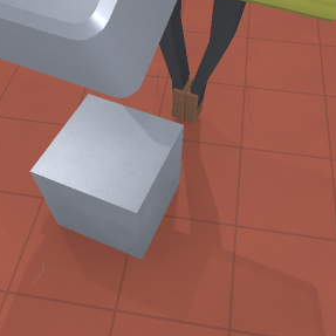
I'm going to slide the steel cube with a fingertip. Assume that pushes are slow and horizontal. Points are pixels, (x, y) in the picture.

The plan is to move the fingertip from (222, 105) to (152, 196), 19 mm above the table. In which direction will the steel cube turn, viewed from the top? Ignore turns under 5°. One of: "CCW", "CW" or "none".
CW
